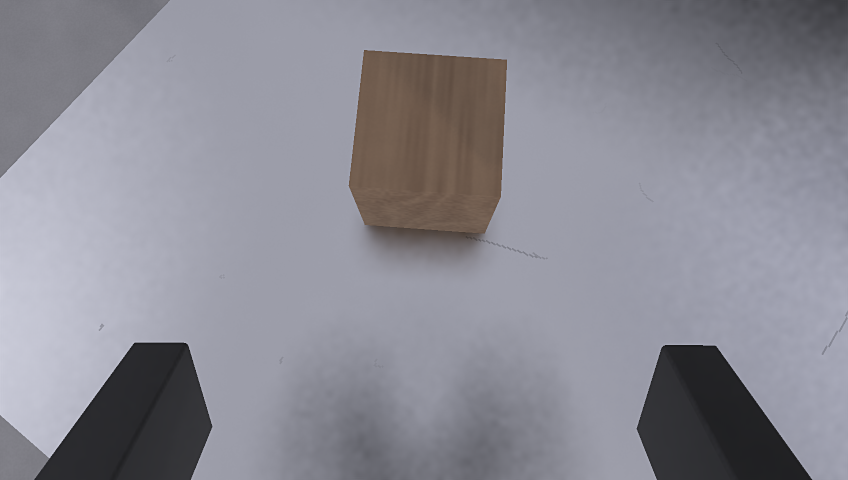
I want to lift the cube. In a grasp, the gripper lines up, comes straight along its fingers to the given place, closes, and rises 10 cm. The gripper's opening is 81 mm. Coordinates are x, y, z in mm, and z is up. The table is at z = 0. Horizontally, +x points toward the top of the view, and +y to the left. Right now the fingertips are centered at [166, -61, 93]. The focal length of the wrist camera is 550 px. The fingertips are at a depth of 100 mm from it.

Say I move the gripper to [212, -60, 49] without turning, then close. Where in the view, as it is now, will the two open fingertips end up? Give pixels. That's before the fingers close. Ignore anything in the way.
[274, 212] and [566, 213]

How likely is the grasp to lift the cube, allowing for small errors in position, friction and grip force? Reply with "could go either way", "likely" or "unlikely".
unlikely

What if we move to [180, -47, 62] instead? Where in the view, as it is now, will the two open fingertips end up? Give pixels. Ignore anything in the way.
[199, 322] and [534, 324]

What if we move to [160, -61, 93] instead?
[198, 421] and [651, 423]

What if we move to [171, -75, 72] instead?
[302, 360] and [670, 362]

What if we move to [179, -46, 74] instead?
[169, 321] and [539, 322]
